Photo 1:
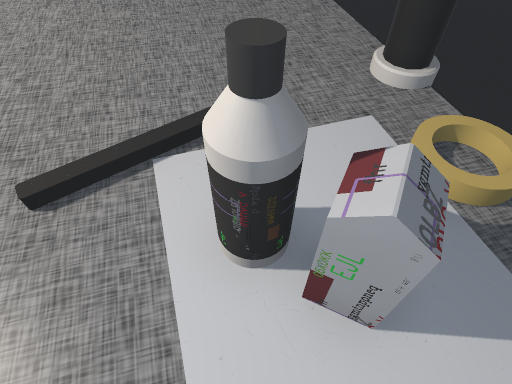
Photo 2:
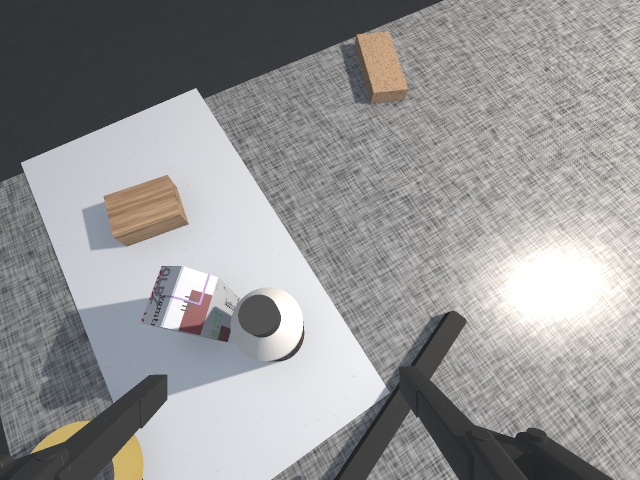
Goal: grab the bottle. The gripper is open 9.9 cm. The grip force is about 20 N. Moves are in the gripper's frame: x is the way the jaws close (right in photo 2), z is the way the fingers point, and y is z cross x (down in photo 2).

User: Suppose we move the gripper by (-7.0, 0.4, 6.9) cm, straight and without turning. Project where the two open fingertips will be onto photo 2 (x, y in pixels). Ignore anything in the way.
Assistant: (98, 347) and (258, 343)

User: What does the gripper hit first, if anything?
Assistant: Nothing

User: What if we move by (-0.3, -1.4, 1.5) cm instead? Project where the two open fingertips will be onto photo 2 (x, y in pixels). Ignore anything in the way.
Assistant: (174, 343) and (383, 337)

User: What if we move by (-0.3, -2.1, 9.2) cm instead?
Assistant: (217, 299) and (358, 295)
